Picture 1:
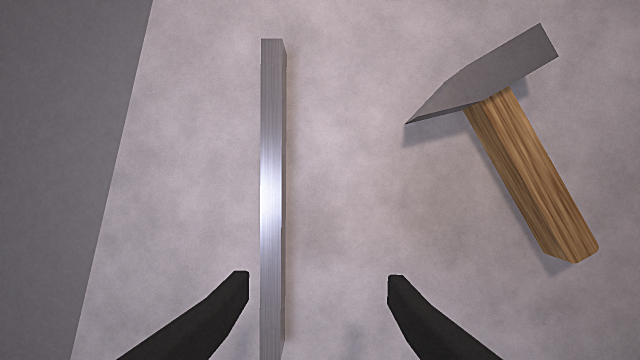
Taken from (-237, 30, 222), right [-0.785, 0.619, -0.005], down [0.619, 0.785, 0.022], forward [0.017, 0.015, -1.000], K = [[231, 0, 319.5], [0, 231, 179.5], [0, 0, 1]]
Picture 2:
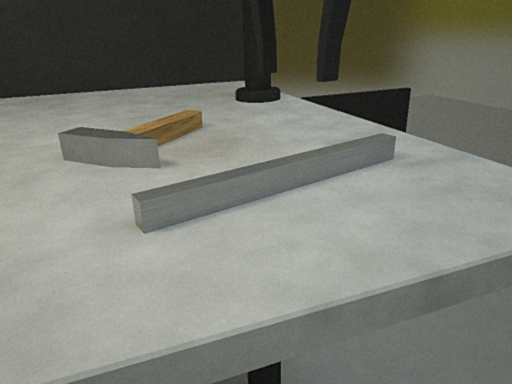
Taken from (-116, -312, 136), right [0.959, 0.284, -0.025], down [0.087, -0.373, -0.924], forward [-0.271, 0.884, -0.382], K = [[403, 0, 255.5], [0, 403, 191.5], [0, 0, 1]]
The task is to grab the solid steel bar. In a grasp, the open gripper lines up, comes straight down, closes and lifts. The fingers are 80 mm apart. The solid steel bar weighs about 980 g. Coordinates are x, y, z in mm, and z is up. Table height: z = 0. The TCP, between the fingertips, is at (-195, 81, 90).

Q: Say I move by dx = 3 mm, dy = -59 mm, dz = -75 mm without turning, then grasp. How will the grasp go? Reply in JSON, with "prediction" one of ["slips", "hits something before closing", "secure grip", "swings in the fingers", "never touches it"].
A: {"prediction": "secure grip"}
